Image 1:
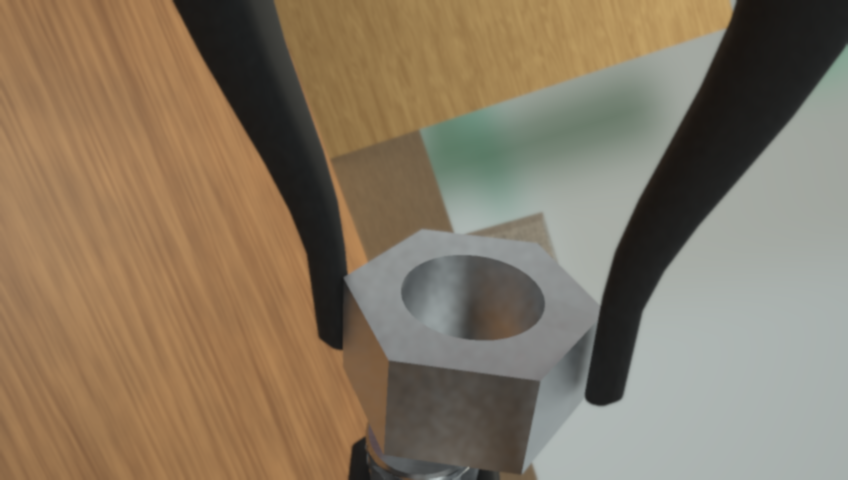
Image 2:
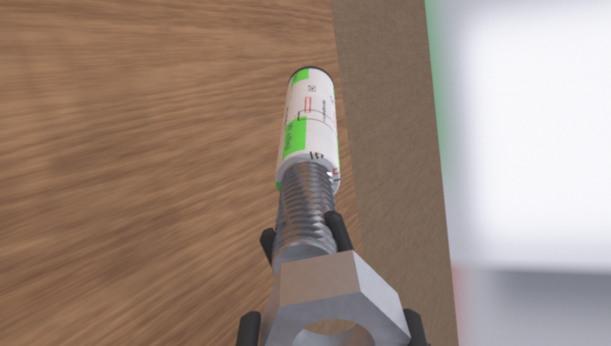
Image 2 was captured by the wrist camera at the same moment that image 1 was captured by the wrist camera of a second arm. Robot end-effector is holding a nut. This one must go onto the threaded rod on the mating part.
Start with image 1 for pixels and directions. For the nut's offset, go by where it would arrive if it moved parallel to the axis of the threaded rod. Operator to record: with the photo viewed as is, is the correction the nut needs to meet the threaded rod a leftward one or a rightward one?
Leftward

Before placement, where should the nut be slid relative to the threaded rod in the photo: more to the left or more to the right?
It should be slid more to the left.

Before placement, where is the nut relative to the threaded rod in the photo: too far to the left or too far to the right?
It's too far to the right.

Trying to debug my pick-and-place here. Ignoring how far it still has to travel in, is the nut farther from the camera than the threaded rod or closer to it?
Closer

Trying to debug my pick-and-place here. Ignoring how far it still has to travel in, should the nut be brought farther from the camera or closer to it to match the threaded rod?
Farther

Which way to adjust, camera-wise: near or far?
Far.

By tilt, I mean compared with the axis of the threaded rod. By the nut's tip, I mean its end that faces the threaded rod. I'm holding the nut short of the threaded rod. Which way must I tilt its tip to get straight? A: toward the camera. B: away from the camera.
B

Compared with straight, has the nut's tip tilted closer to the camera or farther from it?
Closer to the camera.

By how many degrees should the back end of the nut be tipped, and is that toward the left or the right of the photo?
4°, toward the left.

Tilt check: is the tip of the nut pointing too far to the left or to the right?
left
